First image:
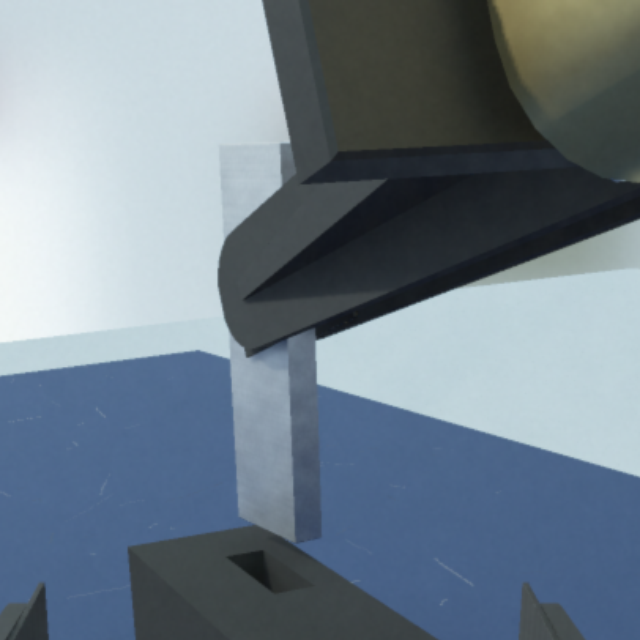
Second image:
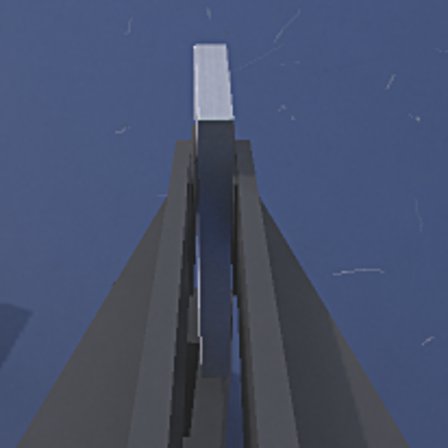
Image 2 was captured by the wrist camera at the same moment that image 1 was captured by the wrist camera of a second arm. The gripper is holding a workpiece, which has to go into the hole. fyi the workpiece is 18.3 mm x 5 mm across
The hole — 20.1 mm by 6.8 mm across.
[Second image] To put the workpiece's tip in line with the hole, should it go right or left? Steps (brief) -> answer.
Bottom at (212, 336), hole at (176, 386)
Gap along the axis ≈ 3.8 mm
Pushed straight in, it lands at (212, 349)
Its miss has a component of 36.7 px right
Scale that way ≈ 5.31 px/mm
Offset = 36.7 / 5.31 = 6.9 mm
=> Left
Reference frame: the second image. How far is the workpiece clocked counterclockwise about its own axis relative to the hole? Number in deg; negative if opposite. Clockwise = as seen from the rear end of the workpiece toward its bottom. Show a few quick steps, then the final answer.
Across its bottom, its midline runs from (199, 337) to (226, 336)
Matched to the hole, that would run from (199, 335) to (226, 337)
So it's rolled about 7° counterclockwise
=> 7
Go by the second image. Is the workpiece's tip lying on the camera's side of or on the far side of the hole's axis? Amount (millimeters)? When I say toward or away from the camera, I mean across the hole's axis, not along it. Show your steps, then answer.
The second image: bottom at (212, 336), hole at (176, 386)
The first image: bottom at (279, 527), hole at (268, 570)
Let g be the gap along the axis, d the offset away from the second image's camera, and s the offset to the right in the second image
s ≈ 6.9 mm
In the second image it looks 8.6 mm out along the axis: 0.57 g + 0.82 d - 0.03 s = 8.6
In the first image it looks 7.1 mm out along the axis: 0.94 g + 0.29 d + 0.16 s = 7.1
Solving: g = 3.9 mm, d = 8.0 mm
=> 8.0 mm to the far side
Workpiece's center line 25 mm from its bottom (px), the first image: (272, 377)
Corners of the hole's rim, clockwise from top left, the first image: (225, 556), (263, 549), (315, 586), (274, 593)
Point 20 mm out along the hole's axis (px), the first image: (262, 447)
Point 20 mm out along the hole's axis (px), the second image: (173, 317)
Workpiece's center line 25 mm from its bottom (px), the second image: (212, 245)
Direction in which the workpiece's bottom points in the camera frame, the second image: [0.00, 0.78, 0.63]
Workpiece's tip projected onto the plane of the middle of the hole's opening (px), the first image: (280, 549)
